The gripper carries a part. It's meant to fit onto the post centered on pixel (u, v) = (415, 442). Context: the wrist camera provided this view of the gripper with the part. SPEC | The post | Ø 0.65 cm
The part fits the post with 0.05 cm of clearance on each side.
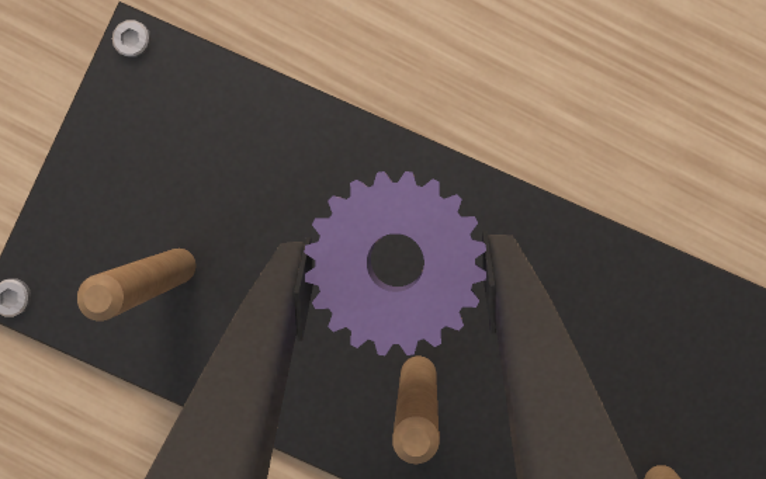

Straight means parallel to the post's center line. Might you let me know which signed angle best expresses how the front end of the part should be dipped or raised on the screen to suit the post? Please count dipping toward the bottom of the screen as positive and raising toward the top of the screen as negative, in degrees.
-2°

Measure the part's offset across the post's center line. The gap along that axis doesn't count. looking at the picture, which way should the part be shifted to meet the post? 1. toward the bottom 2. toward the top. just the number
1

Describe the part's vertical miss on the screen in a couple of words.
Too far up

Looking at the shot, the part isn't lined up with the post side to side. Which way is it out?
Left

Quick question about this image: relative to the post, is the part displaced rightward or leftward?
It's displaced leftward.

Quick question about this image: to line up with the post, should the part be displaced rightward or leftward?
It should be displaced rightward.
